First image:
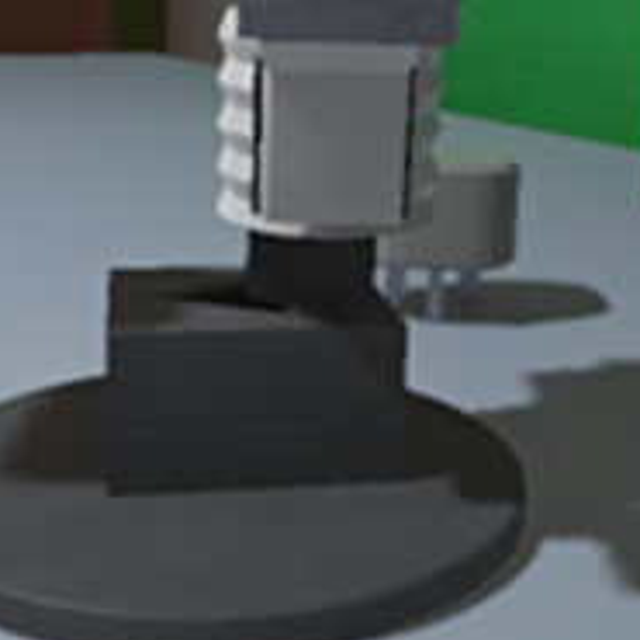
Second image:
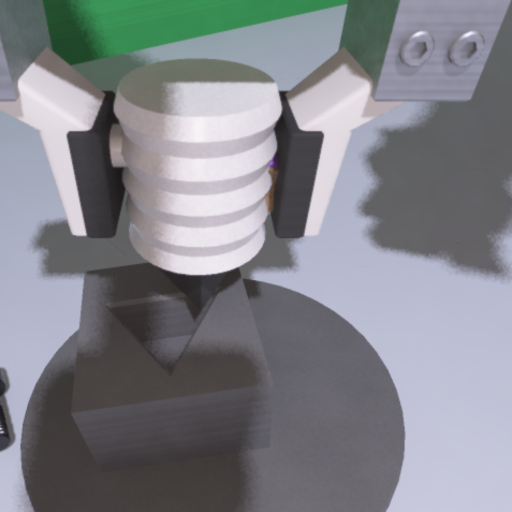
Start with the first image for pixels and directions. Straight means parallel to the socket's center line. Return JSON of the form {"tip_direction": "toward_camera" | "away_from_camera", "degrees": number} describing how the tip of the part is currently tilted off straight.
{"tip_direction": "away_from_camera", "degrees": 5}
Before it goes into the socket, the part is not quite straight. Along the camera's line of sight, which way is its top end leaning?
Toward the camera
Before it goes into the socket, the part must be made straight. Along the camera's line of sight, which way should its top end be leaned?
Away from the camera
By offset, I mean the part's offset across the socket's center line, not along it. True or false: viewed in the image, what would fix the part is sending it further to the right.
False
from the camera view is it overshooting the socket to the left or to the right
to the right
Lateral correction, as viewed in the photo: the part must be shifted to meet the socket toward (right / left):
Left
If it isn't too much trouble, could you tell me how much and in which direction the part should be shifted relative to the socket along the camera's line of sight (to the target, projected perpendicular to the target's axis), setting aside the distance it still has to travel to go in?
8.4 mm away from the camera
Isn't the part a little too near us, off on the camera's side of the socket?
Yes
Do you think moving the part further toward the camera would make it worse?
Yes
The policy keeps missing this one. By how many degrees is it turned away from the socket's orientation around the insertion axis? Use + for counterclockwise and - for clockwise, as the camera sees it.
-2°
